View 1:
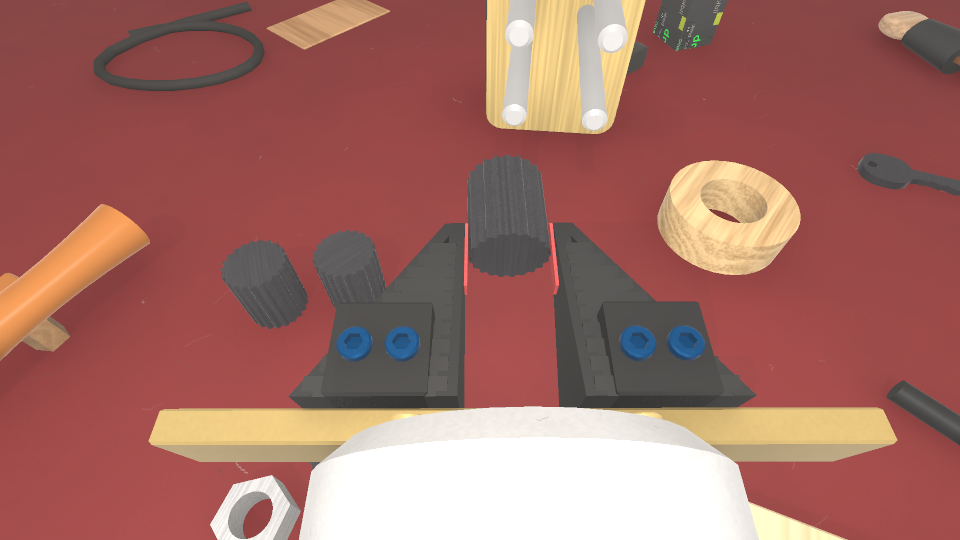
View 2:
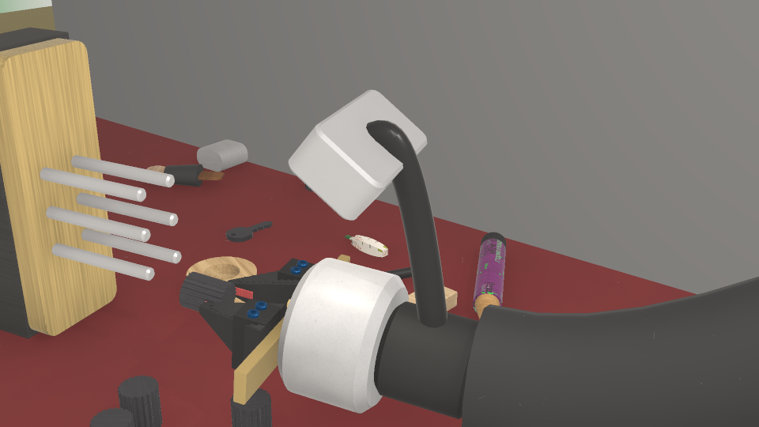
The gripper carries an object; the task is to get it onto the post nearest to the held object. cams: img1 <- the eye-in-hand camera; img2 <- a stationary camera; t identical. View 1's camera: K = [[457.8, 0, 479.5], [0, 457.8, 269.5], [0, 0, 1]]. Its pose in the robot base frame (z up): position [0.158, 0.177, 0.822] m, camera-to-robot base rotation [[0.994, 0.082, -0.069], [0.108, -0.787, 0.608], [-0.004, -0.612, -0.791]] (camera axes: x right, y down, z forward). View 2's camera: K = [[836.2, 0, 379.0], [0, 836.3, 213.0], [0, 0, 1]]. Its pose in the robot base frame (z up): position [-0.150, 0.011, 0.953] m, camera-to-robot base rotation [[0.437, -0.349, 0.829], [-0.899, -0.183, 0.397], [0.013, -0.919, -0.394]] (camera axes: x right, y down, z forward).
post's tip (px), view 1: (514, 117)
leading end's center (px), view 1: (504, 181)
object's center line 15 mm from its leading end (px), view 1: (507, 229)
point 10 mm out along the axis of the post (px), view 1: (511, 139)
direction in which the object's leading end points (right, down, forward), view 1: [-0.03, -0.86, 0.50]
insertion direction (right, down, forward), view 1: [0.11, -0.79, 0.61]
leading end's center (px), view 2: (188, 289)
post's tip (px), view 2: (151, 274)
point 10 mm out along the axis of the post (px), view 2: (166, 278)
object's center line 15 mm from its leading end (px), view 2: (214, 297)
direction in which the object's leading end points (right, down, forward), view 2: [-0.94, -0.25, 0.23]
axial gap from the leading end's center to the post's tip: 25 mm
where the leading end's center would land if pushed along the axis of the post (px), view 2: (150, 278)
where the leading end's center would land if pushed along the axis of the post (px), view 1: (510, 124)
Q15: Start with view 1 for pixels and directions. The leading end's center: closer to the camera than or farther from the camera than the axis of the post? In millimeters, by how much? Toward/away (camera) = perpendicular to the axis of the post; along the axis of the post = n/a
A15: 2 mm farther
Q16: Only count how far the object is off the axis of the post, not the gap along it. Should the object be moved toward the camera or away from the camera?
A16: toward the camera
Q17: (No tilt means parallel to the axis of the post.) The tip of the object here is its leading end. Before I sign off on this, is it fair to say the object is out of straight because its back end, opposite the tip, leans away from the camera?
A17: Yes
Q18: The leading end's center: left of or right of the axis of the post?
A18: left
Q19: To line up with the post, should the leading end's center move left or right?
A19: right
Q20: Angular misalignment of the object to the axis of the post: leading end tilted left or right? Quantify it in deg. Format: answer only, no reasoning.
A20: 8° left
